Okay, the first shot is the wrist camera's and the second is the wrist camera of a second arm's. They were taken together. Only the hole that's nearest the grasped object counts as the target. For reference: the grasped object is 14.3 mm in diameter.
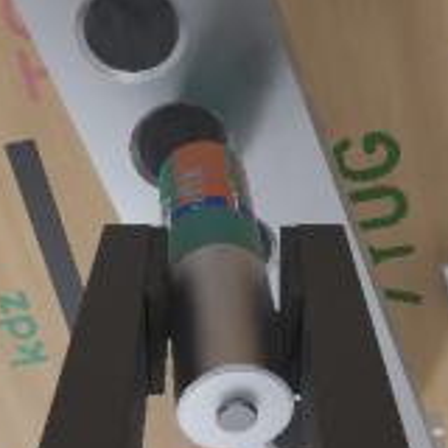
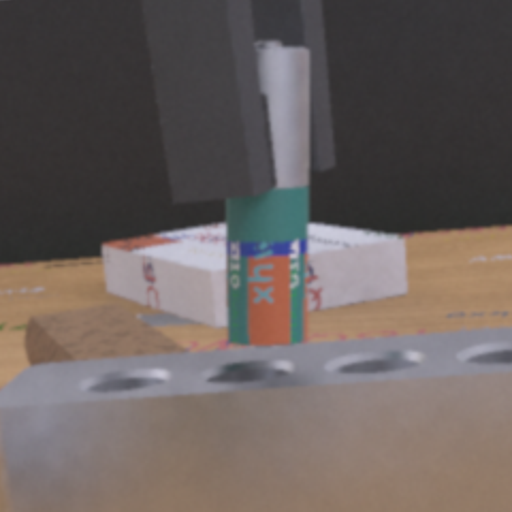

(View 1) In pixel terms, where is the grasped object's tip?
(202, 177)

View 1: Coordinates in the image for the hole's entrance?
(182, 148)

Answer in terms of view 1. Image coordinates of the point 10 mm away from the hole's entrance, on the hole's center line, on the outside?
(181, 179)

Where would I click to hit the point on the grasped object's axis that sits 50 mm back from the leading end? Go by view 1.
(236, 411)

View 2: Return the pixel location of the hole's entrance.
(247, 371)

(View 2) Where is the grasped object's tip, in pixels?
(267, 341)

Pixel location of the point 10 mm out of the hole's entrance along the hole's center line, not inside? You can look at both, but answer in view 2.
(242, 316)

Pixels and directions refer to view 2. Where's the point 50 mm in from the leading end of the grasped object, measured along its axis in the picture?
(266, 49)

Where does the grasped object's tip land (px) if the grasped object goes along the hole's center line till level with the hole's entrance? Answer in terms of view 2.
(269, 367)

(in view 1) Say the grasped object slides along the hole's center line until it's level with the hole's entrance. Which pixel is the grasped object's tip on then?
(202, 163)

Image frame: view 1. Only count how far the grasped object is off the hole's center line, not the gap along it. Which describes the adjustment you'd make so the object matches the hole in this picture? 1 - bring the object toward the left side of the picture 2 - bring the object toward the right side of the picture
1

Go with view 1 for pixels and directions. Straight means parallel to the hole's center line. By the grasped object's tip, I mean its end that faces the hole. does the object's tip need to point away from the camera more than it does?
yes

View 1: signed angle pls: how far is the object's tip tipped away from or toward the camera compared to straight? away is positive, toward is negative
-3°

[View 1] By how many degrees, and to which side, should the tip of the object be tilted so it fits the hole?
4° to the right

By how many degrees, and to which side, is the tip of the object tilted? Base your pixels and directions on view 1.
4° to the left

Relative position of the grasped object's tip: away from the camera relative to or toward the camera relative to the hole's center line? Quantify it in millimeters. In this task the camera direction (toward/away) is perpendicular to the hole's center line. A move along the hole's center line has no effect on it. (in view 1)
Away, 2.8 mm

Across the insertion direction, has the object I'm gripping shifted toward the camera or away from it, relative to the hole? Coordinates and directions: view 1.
It has shifted away from the camera.
